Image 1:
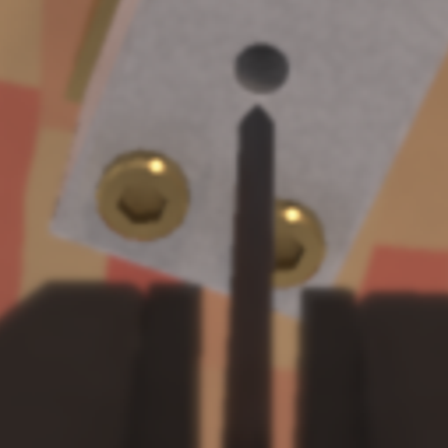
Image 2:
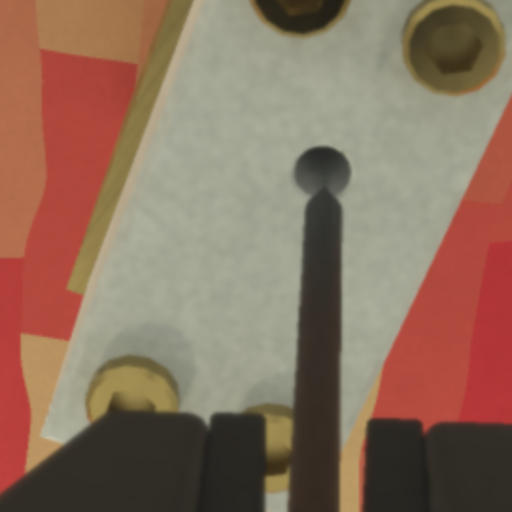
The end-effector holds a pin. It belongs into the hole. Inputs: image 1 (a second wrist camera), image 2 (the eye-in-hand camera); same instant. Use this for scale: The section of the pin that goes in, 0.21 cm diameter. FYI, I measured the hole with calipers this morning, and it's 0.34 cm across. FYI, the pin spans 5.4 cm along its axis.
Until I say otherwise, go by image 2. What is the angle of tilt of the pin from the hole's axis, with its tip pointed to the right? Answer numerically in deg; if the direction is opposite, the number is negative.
0

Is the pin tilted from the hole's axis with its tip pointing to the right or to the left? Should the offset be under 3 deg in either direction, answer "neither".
neither
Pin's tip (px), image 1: (257, 105)
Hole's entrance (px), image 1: (261, 70)
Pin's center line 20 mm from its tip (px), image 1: (252, 277)
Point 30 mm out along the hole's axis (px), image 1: (253, 340)
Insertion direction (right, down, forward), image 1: [0.03, -0.44, 0.90]
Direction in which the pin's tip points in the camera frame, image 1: [0.03, -0.44, 0.90]
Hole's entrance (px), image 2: (322, 173)
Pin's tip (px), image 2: (324, 188)
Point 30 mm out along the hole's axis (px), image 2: (312, 444)
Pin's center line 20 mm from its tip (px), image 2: (318, 362)
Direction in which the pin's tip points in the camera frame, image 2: [0.03, -0.45, 0.89]
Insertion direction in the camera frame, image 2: [0.03, -0.44, 0.90]
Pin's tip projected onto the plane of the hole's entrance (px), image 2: (325, 164)
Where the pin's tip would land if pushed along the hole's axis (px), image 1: (258, 80)

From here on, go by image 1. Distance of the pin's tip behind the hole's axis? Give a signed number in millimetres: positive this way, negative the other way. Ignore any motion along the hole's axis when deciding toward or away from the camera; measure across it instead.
1
